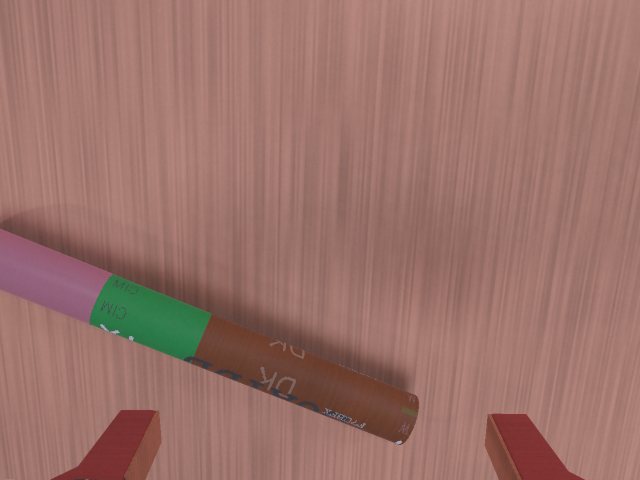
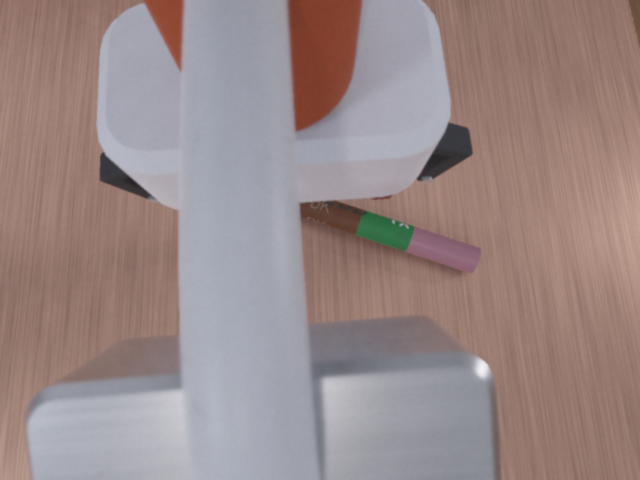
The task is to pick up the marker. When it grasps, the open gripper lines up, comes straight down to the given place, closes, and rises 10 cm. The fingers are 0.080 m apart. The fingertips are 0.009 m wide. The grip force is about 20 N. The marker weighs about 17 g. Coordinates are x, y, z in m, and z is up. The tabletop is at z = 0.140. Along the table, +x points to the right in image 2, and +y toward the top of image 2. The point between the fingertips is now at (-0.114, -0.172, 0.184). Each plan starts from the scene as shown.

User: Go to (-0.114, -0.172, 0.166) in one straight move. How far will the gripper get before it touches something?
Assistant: All the way

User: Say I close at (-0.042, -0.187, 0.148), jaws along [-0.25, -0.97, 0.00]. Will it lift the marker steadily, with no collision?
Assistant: Yes

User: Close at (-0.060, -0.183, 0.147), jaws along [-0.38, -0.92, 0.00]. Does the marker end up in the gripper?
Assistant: Yes.

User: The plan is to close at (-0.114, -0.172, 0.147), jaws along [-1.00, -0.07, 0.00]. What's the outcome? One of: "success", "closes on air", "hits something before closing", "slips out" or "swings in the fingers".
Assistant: hits something before closing

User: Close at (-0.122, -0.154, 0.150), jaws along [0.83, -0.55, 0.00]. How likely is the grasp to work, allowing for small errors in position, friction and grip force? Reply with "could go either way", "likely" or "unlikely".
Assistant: unlikely

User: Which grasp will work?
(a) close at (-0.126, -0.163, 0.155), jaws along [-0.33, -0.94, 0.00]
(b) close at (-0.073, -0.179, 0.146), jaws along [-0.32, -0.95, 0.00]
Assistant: (b)
